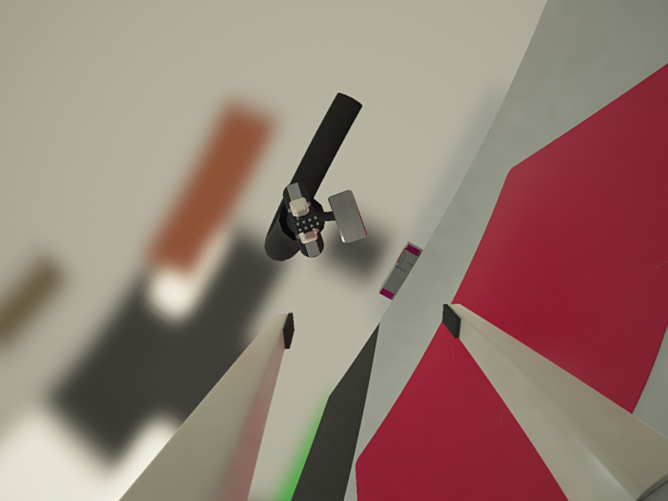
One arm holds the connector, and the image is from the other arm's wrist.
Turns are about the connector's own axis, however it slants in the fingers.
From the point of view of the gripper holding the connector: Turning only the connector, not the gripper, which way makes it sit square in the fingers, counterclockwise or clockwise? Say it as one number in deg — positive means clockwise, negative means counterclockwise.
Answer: -2

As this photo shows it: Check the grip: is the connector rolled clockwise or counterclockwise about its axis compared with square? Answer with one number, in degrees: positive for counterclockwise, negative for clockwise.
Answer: 2
